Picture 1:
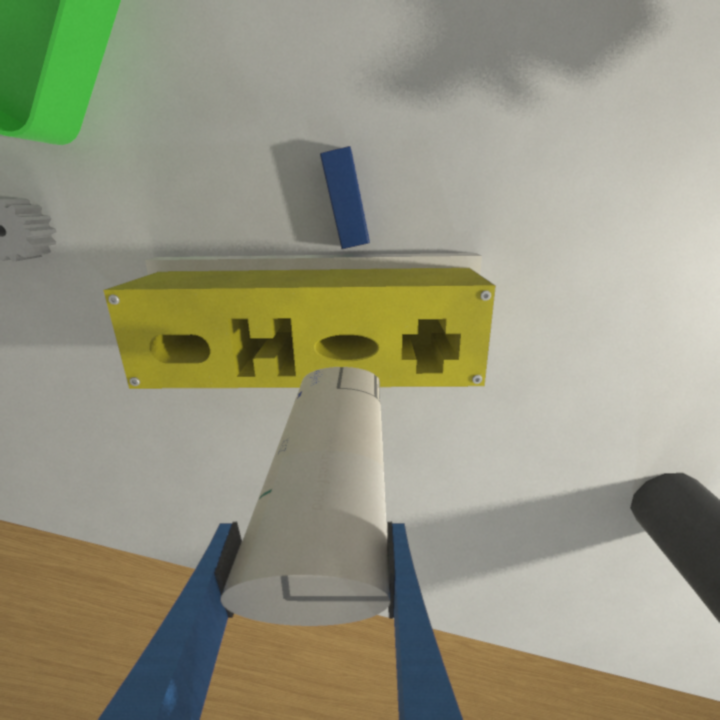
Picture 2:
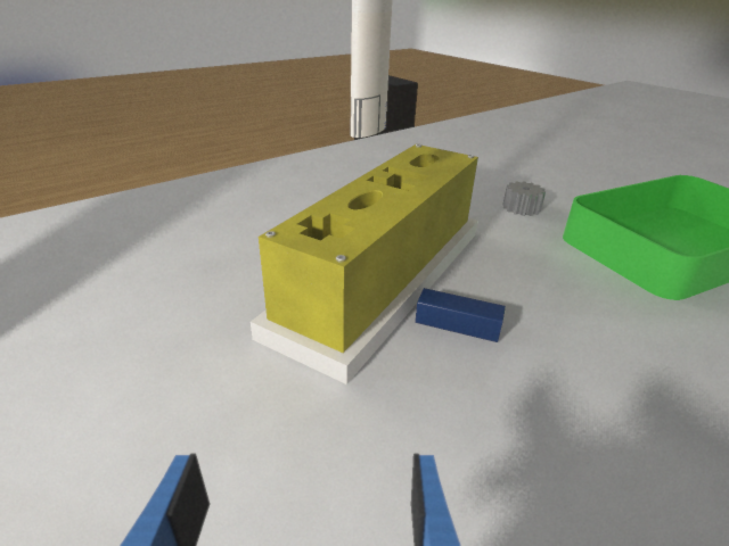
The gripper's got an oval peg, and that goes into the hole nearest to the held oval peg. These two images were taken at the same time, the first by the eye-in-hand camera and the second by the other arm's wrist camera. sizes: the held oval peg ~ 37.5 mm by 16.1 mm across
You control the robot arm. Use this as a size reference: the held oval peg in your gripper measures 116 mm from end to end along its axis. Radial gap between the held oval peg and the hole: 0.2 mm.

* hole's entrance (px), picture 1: (346, 347)
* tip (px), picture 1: (340, 382)
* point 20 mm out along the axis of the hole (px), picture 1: (344, 359)
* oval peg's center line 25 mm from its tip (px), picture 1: (336, 406)
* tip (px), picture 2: (368, 130)
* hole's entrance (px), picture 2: (365, 199)
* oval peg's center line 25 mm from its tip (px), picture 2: (369, 91)
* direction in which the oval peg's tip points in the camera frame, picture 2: [-0.03, 0.84, 0.55]
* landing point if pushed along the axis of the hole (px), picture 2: (366, 199)
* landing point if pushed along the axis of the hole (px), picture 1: (346, 347)
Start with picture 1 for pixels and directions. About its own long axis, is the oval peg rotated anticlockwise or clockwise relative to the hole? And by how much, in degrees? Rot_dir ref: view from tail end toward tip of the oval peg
0 degrees
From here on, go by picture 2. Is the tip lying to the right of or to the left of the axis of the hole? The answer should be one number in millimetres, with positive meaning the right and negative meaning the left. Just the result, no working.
0
